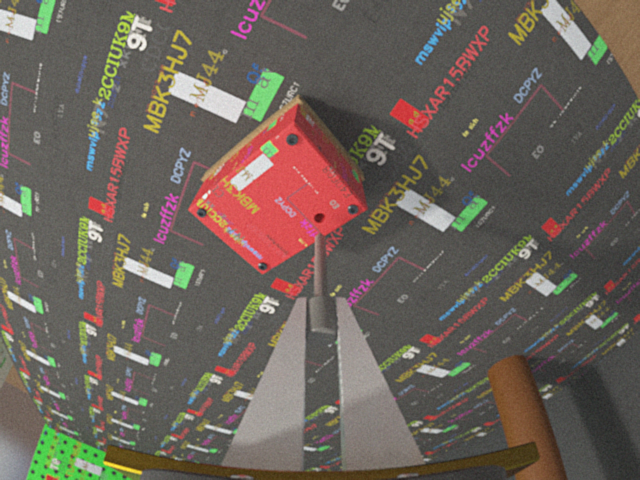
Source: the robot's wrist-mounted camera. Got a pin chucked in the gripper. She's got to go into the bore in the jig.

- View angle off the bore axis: 34°
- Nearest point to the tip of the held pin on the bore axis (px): (320, 234)
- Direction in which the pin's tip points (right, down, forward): [0.00, -0.61, 0.79]
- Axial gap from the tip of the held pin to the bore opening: 13.5 mm
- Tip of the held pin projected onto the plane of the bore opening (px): (320, 218)
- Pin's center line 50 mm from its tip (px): (321, 319)
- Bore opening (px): (319, 218)
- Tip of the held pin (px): (320, 234)
